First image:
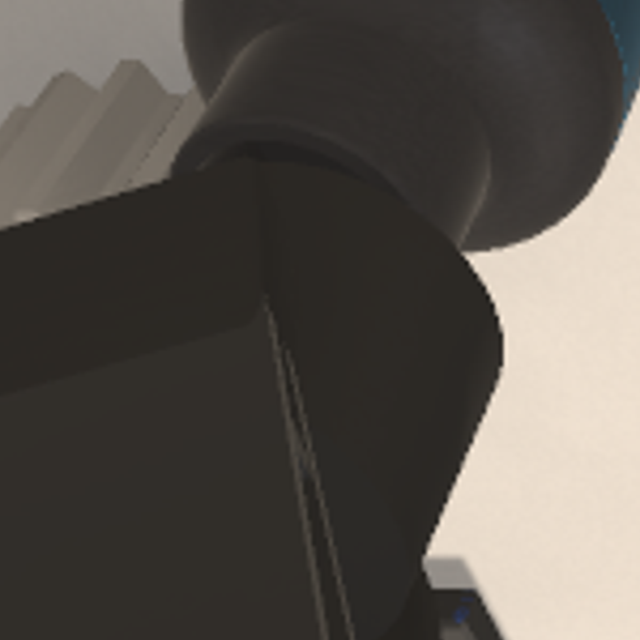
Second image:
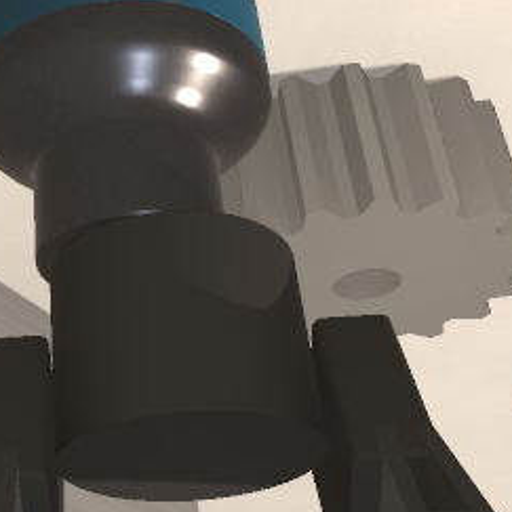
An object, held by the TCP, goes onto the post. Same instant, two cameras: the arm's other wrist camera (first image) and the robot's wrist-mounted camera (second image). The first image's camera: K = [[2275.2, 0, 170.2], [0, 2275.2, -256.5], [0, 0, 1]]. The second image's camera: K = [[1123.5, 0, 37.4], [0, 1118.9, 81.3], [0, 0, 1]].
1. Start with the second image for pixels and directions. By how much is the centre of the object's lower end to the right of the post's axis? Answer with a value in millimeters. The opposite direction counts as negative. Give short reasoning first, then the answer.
Leading end at (170, 271), post at (132, 262)
Gap along the axis ≈ 2.6 mm
Pushed straight on, it lands at (168, 250)
Its miss has a component of 36.8 px to the right
Scale that way ≈ 8.99 px/mm
Offset = 36.8 / 8.99 = 4.1 mm
Answer: 4.1

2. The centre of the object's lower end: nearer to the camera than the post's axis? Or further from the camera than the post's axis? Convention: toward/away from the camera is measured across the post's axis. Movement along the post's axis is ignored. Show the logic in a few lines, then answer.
The second image: leading end at (170, 271), post at (132, 262)
The first image: leading end at (331, 301), post at (299, 235)
Let g be the gap along the axis, d the offset away from the second image's camera, and s the offset to the right in the second image
s ≈ 4.1 mm
In the second image it looks 1.2 mm out along the axis: 0.88 g + 0.47 d - 0.01 s = 1.2
In the first image it looks 4.4 mm across the axis (right is positive): -0.74 d + 0.67 s = 4.4
Solving: g = 2.6 mm, d = -2.2 mm
Answer: Nearer
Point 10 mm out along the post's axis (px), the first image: (247, 328)
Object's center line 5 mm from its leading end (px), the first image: (306, 349)
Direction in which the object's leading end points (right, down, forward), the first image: [0.41, -0.50, 0.76]
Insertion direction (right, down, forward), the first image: [0.41, -0.50, 0.76]
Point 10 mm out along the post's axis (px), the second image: (139, 345)
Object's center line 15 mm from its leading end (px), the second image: (184, 403)
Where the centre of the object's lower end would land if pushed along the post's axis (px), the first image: (343, 278)

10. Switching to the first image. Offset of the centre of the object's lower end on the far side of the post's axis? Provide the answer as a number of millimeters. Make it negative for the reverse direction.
1.6

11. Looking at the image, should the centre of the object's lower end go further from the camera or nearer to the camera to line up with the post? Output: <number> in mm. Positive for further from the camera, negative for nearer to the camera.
-1.6
